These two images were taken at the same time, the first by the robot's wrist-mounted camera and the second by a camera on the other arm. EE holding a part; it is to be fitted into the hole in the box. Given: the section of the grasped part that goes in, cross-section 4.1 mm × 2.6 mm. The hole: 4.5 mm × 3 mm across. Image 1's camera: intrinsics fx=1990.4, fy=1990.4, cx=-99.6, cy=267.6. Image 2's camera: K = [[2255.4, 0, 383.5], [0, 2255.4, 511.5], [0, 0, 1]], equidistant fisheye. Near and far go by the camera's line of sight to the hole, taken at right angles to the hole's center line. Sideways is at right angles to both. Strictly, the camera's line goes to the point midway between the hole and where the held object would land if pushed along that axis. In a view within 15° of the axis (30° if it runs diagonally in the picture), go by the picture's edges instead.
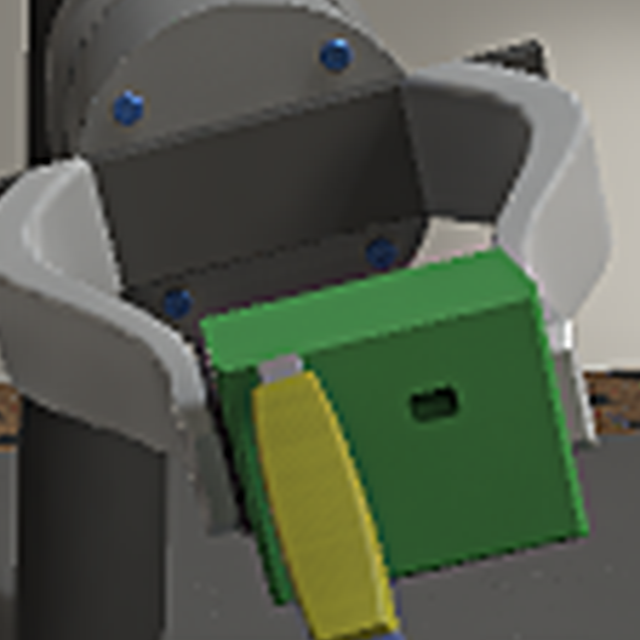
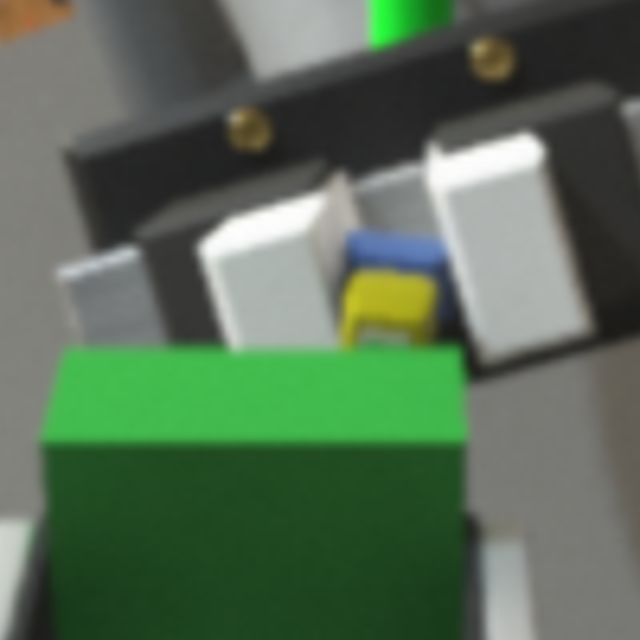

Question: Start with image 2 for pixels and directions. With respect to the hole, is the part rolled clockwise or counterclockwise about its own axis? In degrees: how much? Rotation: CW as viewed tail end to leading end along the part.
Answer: Can't tell exactly from this view: probably between 8° clockwise and 25° counterclockwise. A closer look or another angle would help.
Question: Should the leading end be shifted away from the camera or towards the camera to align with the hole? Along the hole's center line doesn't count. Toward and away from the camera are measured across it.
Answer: Away
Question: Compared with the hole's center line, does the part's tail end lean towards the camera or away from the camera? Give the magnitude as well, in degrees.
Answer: 19° away
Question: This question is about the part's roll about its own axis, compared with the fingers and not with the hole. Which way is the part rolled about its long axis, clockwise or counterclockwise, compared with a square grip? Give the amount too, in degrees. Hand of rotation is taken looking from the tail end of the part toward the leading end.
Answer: Can't tell exactly from this view: probably between 17° counterclockwise and 50° counterclockwise. I'd look again from closer, or from another side.
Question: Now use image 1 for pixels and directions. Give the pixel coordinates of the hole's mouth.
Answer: [434, 405]
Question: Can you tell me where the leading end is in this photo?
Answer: [279, 367]
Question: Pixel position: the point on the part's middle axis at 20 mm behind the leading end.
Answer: [317, 503]
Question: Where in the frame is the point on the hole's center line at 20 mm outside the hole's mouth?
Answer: [479, 479]
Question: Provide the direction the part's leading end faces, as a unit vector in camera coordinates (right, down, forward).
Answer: [0.00, -0.54, 0.84]
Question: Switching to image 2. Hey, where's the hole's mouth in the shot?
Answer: [218, 442]
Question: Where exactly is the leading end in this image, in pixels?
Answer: [383, 356]
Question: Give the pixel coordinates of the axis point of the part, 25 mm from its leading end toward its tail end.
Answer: [390, 316]
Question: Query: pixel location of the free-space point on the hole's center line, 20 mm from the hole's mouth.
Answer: [232, 331]
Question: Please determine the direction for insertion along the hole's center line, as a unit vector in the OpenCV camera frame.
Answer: [0.00, 0.52, -0.86]
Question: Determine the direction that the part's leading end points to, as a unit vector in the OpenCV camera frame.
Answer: [-0.03, 0.21, -0.98]
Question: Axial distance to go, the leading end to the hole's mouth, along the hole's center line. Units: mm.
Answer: 0.6 mm
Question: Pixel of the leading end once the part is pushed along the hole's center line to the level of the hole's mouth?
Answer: [383, 359]
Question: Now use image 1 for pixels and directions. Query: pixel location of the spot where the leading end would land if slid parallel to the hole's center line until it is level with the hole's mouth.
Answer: [279, 365]
